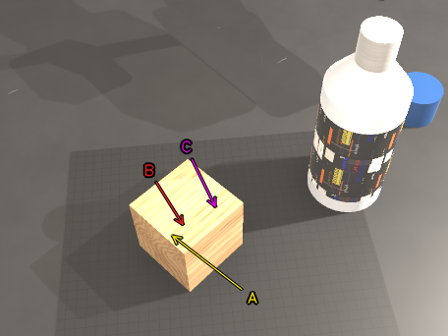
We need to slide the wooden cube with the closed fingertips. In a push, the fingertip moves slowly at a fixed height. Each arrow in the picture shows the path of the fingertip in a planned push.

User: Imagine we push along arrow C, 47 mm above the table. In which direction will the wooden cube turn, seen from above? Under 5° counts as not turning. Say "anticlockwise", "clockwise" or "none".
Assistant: clockwise
